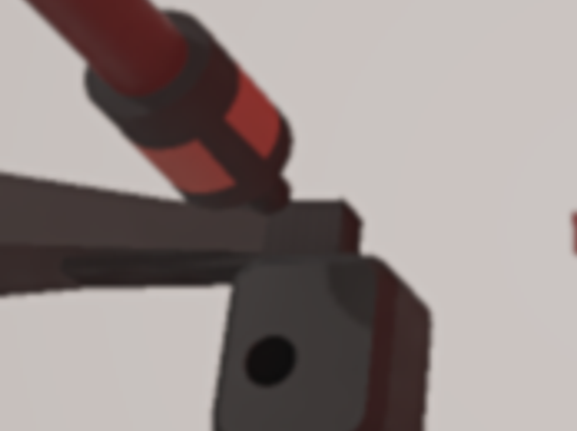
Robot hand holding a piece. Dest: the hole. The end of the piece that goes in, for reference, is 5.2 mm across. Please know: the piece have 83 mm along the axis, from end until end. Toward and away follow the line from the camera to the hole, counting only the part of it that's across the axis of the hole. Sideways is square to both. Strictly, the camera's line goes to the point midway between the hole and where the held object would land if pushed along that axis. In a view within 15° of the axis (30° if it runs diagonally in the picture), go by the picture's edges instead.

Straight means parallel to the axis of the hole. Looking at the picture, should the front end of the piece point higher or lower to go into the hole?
higher
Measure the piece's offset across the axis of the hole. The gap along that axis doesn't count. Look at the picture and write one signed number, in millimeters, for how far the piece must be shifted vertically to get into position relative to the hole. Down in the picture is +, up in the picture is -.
+14.7 mm
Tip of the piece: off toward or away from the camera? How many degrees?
Toward, 5°
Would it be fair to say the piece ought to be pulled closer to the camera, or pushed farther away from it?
pulled
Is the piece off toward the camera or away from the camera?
away from the camera
